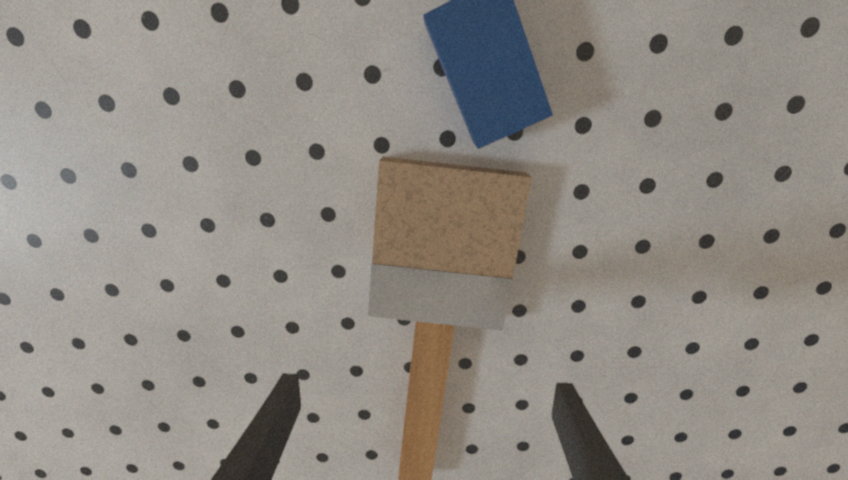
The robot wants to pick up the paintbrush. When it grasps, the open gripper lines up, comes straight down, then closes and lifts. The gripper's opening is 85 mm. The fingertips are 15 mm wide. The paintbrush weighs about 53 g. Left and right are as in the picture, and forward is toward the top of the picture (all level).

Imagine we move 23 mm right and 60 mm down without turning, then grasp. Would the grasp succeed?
No

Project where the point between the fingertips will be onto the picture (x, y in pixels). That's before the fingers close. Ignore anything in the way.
(477, 309)

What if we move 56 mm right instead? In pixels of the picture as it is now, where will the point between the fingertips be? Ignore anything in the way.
(594, 397)

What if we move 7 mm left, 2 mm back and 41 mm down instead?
(411, 333)

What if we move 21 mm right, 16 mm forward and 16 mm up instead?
(499, 388)

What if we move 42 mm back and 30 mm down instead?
(427, 426)

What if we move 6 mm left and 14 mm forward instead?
(407, 357)

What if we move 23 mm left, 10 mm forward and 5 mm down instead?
(358, 358)
